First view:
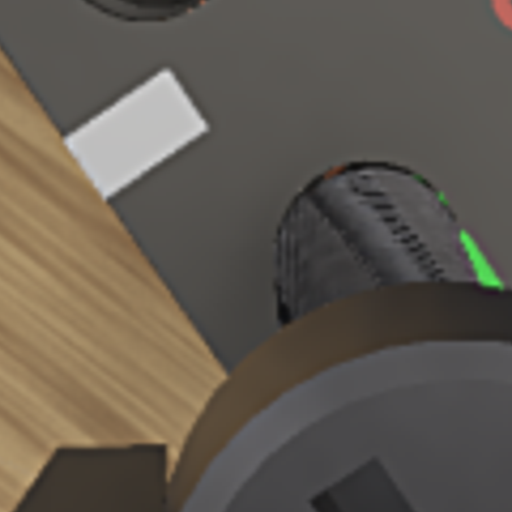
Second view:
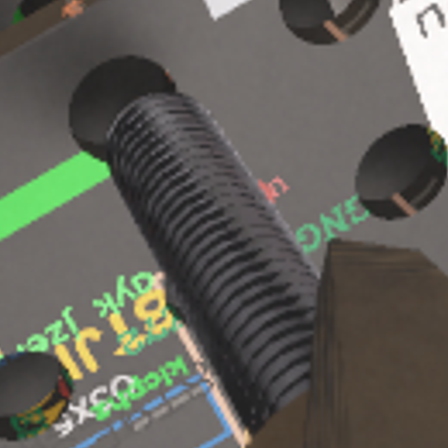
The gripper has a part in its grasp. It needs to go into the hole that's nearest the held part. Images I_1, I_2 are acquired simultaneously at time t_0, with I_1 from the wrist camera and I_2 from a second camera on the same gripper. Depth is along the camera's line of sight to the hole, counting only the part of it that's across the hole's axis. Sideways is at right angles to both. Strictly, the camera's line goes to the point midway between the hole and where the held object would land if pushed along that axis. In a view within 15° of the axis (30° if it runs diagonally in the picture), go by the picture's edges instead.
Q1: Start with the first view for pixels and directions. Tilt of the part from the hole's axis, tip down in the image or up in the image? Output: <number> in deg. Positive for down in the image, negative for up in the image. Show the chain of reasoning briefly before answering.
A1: Tip at (368, 261)
50 mm back along its center line: (404, 415)
If it were straight, that would be at (403, 361)
The difference has a component of 54.2 px down in the image
At about 15.15 px/mm, that's 54.2 / 15.15 = 3.6 mm
Its tail end leans asin(3.6 / 50) = 4° that way, so its tip points up in the image
Final answer: -4
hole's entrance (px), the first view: (368, 254)
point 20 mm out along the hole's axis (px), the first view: (379, 286)
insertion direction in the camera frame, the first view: [-0.01, -0.19, 0.98]
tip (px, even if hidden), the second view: (159, 143)
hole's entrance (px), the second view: (124, 110)
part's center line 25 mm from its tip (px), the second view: (211, 229)
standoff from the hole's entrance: 11.9 mm
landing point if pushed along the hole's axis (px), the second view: (131, 107)
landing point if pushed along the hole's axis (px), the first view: (362, 243)

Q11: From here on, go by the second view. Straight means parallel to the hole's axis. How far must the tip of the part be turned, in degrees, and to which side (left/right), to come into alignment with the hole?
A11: 3 degrees, left

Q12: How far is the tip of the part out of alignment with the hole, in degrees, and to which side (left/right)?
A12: 3 degrees, right

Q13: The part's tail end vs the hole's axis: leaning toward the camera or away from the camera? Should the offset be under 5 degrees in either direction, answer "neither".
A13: neither

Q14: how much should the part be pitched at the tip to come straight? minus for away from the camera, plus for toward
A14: +3°
